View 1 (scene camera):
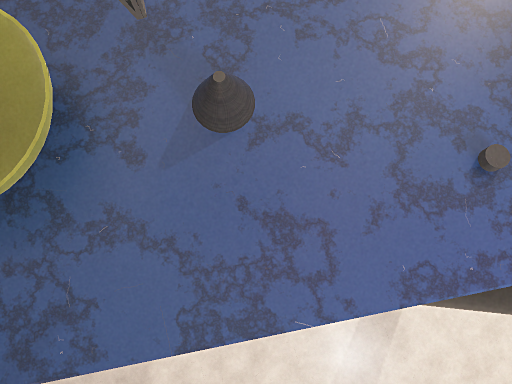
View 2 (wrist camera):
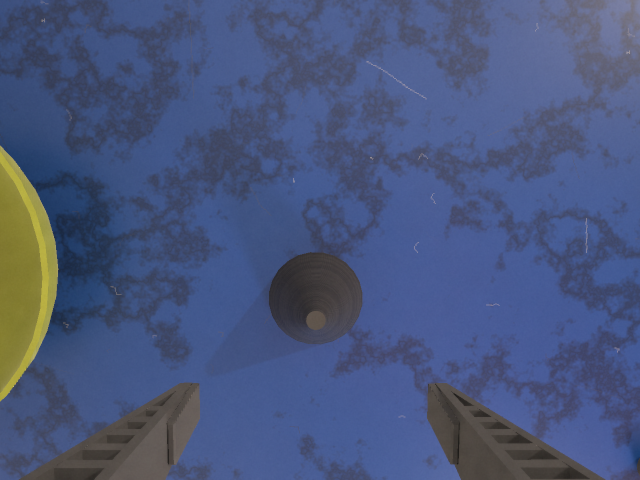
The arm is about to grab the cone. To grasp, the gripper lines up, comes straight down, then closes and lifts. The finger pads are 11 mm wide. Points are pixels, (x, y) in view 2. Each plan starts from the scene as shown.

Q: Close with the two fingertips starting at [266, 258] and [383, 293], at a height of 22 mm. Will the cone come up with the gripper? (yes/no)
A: no

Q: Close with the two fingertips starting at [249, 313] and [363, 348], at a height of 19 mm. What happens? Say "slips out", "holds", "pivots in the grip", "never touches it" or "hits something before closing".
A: slips out
